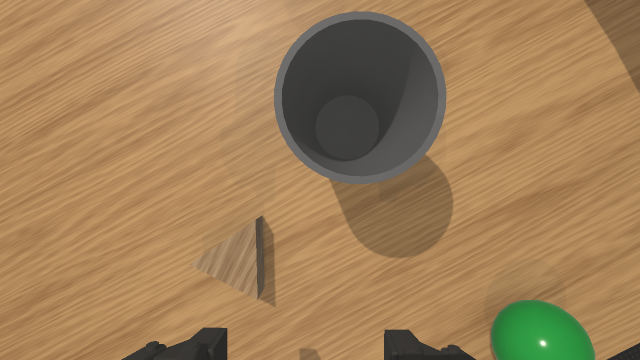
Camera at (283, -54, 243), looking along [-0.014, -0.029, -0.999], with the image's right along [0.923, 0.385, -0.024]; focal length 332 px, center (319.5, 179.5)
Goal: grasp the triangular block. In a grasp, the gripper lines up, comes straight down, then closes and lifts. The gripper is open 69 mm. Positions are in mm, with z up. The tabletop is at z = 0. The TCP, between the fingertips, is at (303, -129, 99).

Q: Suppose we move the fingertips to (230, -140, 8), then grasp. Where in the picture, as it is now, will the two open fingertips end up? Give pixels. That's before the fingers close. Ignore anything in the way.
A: (166, 255) and (262, 255)

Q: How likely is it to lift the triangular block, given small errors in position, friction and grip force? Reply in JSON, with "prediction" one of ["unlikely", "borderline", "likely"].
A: {"prediction": "borderline"}
